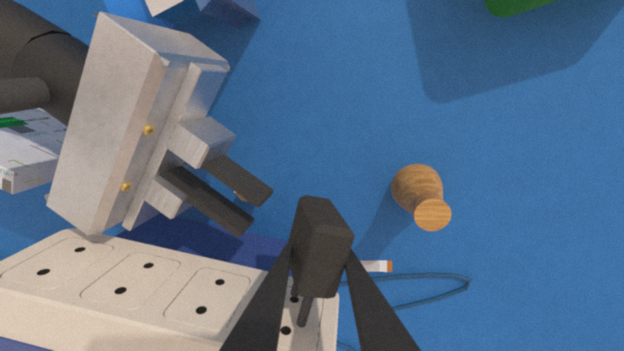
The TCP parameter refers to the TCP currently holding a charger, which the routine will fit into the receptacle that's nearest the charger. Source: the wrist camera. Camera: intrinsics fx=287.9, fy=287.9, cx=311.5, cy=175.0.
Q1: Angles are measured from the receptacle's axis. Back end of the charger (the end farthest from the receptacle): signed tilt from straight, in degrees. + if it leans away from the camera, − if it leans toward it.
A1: 5.4°
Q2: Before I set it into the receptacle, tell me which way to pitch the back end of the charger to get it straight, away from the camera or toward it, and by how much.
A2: Toward the camera by 5.4°
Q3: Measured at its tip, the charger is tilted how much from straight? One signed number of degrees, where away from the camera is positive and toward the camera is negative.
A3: -5.4°
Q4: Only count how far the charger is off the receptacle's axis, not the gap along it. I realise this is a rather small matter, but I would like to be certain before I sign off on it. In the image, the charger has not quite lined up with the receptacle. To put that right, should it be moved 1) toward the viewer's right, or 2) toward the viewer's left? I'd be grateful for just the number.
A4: 2
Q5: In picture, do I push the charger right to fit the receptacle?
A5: No
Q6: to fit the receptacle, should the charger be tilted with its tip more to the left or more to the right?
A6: right
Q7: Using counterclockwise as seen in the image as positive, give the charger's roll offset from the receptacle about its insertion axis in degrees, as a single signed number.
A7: 19.0
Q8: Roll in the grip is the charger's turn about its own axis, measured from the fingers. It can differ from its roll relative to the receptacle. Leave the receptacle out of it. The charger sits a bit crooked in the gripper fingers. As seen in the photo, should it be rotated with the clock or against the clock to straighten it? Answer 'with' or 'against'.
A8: with
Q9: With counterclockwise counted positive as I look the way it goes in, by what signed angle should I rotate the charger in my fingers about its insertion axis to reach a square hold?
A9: -12.6°
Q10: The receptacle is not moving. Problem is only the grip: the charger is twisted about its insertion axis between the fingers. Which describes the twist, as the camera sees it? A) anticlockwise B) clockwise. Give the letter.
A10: A
